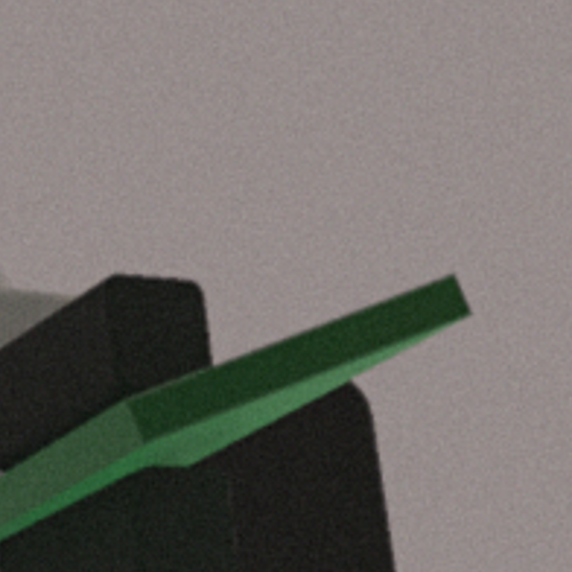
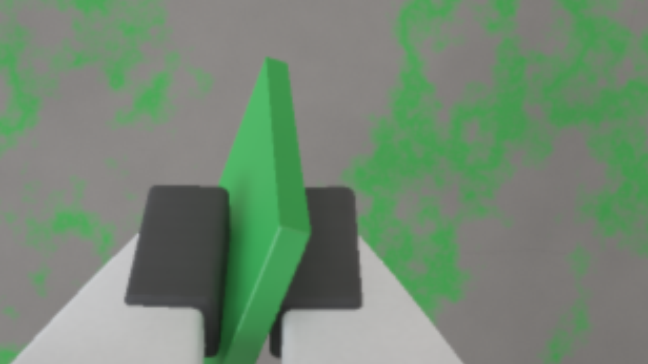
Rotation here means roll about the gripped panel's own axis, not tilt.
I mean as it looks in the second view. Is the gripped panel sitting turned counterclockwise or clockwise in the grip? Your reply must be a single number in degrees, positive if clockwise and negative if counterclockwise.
20
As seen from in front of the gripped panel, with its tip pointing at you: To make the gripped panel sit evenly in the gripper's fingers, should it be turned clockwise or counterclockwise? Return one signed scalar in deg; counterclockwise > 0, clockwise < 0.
-20
